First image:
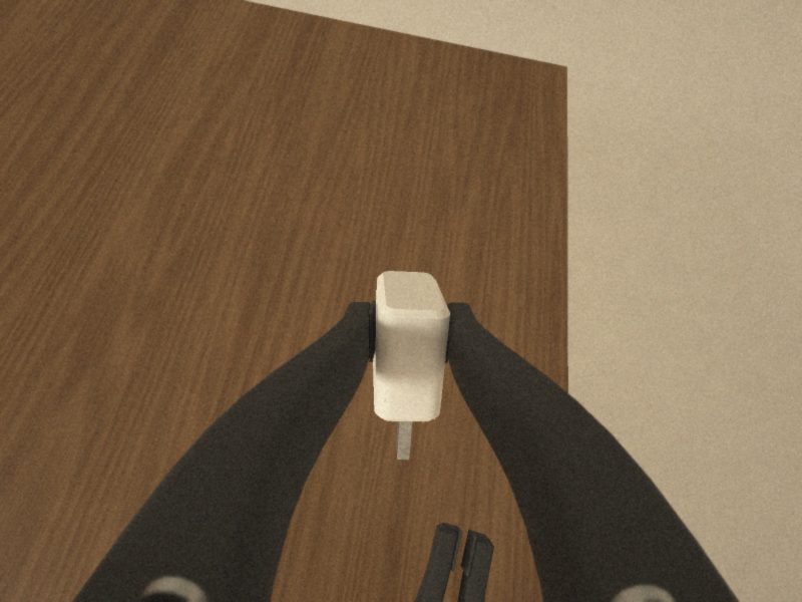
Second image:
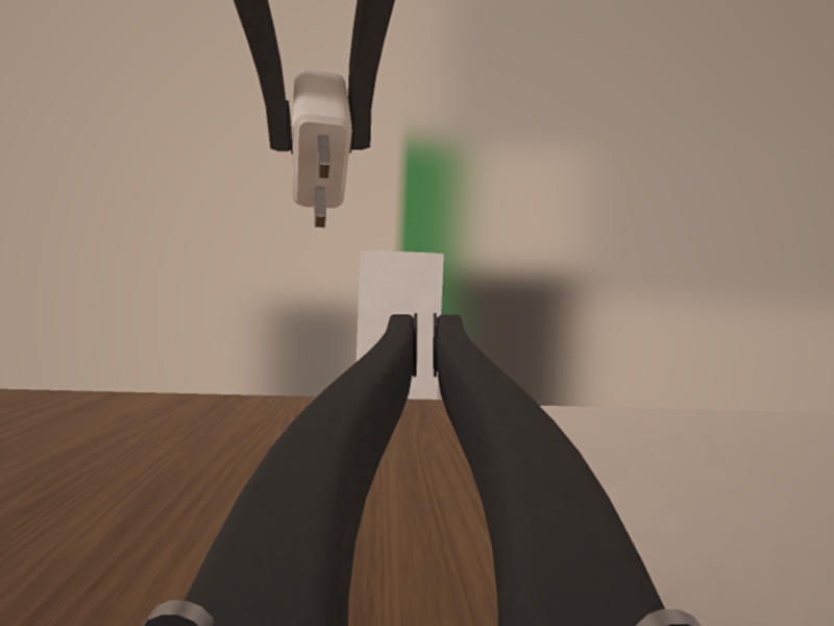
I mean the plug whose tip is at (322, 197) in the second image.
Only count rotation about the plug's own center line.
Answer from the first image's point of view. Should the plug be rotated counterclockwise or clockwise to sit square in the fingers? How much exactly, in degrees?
Clockwise, 5°
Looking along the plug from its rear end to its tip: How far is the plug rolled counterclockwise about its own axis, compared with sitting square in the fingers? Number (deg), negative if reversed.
+5
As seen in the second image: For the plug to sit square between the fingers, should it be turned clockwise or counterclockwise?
Counterclockwise
